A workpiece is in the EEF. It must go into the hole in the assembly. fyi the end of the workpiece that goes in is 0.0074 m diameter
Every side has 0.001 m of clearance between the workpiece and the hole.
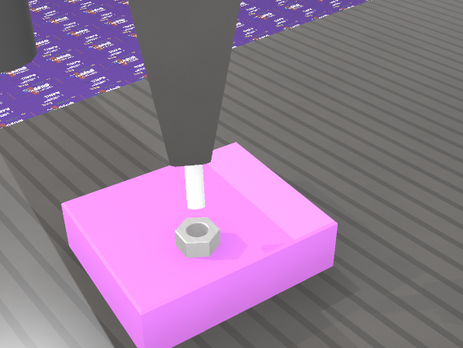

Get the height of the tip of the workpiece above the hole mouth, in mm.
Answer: 12.2 mm
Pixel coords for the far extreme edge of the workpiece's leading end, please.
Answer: (196, 204)
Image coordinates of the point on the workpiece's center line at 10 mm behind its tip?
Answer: (194, 183)
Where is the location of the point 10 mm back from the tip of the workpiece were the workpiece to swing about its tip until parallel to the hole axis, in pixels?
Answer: (195, 187)
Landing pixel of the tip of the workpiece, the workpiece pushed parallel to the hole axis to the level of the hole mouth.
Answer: (197, 229)
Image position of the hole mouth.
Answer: (197, 229)
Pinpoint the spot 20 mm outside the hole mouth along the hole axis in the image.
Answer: (195, 191)
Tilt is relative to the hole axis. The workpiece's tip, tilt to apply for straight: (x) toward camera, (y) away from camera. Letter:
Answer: y
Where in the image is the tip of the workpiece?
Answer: (196, 206)
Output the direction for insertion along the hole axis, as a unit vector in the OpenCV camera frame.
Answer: [-0.01, 0.83, 0.55]
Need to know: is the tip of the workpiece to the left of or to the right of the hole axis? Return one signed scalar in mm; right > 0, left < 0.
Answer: 0.0
